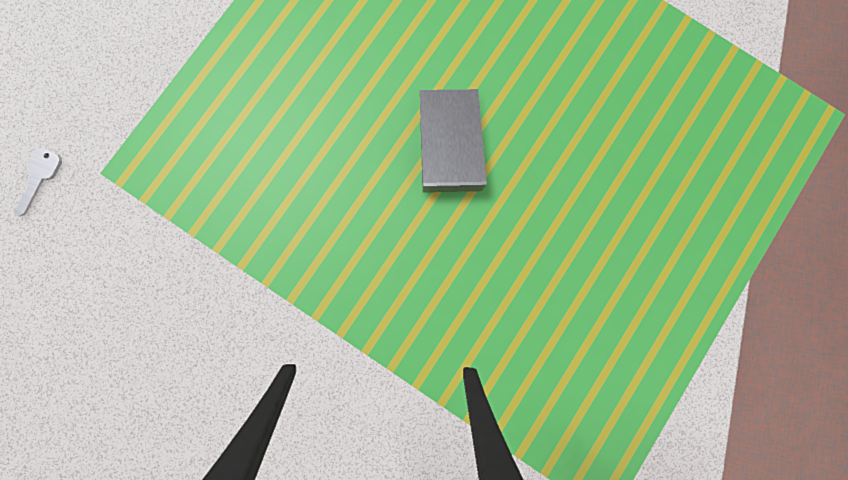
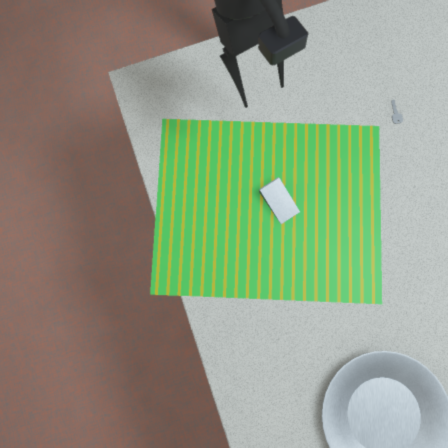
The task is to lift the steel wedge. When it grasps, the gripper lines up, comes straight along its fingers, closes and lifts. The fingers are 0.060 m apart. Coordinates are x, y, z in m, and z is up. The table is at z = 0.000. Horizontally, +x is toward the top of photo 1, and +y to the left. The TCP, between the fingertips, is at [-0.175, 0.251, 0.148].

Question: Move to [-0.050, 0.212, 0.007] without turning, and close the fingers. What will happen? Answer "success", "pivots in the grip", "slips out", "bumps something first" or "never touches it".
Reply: success

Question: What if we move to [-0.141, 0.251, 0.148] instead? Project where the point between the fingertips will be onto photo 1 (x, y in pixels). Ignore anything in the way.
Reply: [380, 275]

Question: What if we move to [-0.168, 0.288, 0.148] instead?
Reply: [276, 351]

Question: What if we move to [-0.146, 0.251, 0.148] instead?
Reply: [380, 287]

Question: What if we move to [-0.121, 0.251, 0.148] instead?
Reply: [381, 221]
